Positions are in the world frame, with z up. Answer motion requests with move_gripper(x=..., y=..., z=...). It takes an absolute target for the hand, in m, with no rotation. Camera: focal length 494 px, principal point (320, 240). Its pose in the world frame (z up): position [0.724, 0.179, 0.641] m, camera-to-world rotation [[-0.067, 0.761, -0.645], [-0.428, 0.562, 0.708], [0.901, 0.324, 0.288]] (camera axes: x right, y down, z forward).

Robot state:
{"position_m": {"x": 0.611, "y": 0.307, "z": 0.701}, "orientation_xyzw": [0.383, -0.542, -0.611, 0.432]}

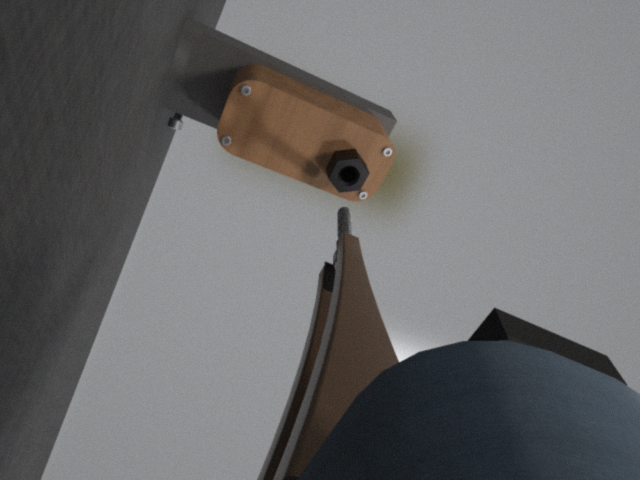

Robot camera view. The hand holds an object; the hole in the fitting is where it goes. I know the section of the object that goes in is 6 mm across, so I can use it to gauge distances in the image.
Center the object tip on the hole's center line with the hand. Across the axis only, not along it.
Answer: move_gripper(x=0.607, y=0.296, z=0.699)
